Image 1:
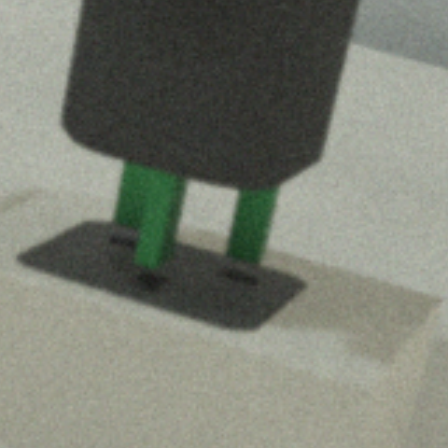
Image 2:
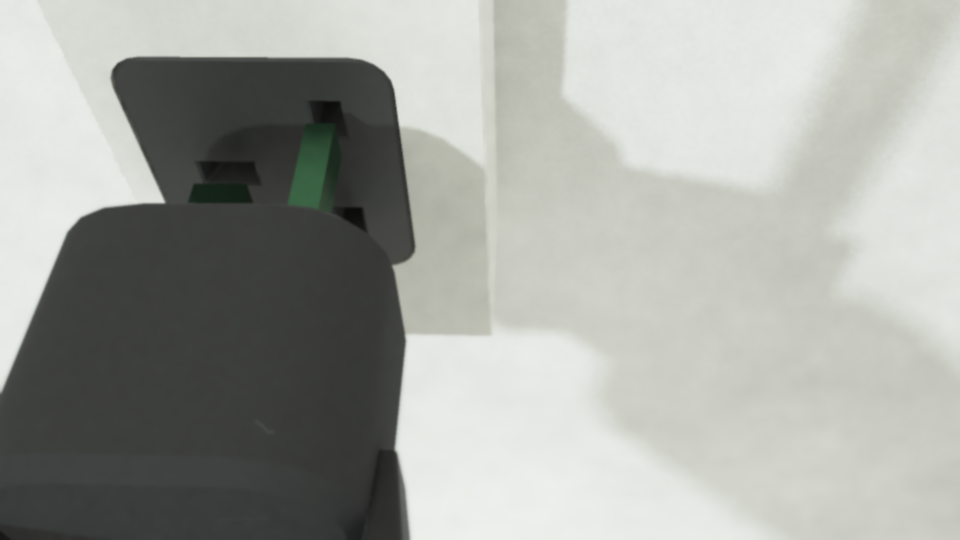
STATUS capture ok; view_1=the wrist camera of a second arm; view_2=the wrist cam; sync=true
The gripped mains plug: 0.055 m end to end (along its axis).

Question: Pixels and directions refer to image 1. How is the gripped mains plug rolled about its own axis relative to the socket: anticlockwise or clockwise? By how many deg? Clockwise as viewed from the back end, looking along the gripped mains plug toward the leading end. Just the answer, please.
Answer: 0°
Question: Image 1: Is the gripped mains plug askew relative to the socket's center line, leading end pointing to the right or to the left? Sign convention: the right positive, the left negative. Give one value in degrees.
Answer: 0
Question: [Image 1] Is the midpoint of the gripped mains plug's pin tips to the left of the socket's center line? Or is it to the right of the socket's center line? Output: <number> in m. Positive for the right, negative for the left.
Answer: 0.0001
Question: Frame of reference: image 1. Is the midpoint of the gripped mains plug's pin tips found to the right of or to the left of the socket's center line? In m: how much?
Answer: 0.0001 m right
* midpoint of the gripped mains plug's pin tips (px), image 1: [168, 253]
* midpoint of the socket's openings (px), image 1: [164, 271]
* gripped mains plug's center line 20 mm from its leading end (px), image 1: [191, 145]
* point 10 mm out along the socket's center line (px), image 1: [175, 218]
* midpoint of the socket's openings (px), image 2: [277, 174]
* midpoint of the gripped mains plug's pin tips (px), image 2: [273, 190]
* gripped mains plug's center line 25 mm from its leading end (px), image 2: [240, 330]
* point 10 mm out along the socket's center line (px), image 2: [265, 224]
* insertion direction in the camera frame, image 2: [0.04, -0.79, 0.61]
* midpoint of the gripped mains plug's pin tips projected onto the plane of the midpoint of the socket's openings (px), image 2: [277, 174]
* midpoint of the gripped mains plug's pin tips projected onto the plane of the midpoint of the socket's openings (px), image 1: [164, 271]
